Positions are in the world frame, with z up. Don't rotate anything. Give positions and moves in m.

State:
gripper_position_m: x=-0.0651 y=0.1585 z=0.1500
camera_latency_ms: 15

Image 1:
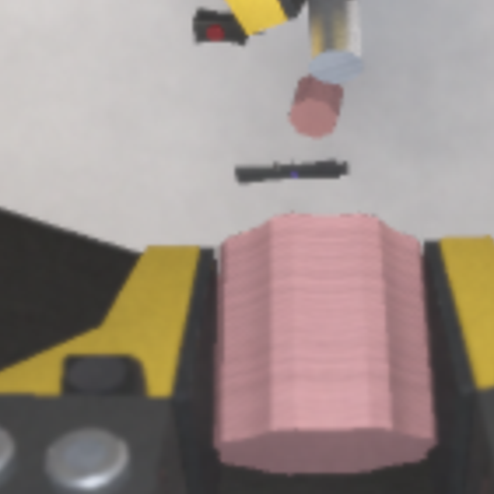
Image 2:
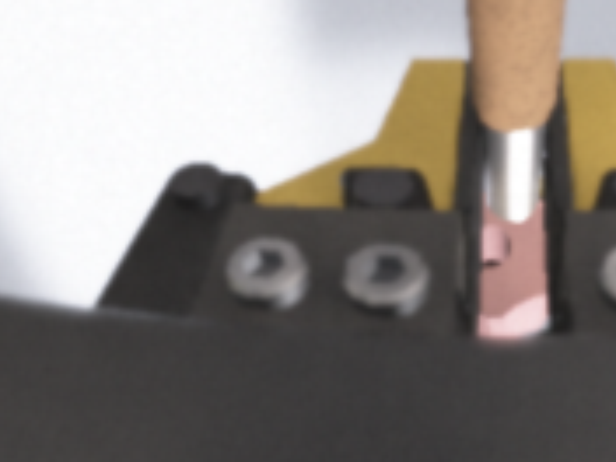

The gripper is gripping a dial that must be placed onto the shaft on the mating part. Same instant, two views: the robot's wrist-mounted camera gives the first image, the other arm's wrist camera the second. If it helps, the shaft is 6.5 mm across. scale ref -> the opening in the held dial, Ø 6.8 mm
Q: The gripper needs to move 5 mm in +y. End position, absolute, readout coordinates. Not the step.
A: x=-0.0651 y=0.1635 z=0.1500
